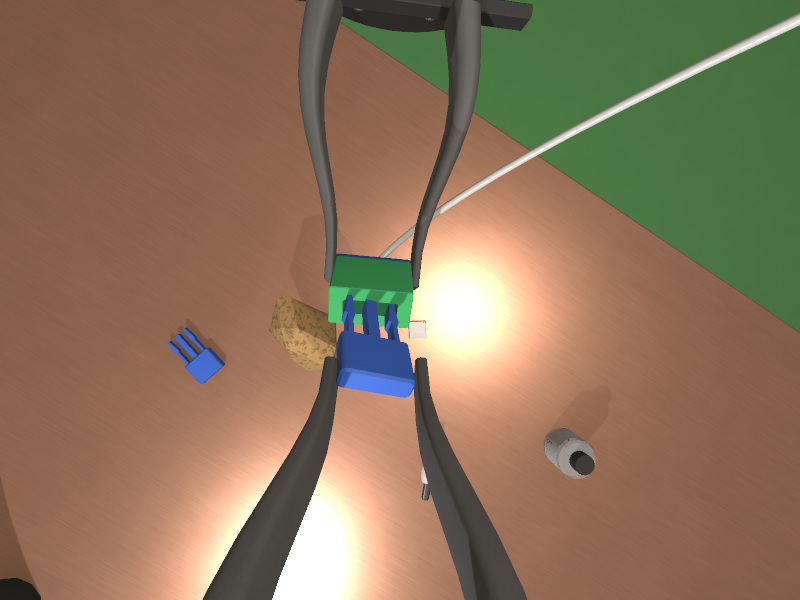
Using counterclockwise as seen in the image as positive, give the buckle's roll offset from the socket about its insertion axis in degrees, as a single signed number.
-13
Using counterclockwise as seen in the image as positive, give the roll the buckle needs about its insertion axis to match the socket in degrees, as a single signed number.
13
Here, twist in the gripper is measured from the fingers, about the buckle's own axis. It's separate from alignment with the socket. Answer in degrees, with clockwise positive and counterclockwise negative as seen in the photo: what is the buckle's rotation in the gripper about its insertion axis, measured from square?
+18°
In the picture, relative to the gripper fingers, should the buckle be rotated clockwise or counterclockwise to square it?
It should be rotated counterclockwise.
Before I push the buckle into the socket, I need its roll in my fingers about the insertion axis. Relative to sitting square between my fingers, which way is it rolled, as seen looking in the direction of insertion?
Clockwise
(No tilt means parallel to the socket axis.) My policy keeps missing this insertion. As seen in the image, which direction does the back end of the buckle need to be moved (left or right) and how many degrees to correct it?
Left, 5 degrees
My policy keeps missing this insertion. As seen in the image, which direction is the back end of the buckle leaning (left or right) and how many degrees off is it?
Right, 5 degrees
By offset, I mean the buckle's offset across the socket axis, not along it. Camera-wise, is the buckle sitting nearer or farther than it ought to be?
nearer
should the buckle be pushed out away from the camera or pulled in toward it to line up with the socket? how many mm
pushed out away from the camera, 2 mm
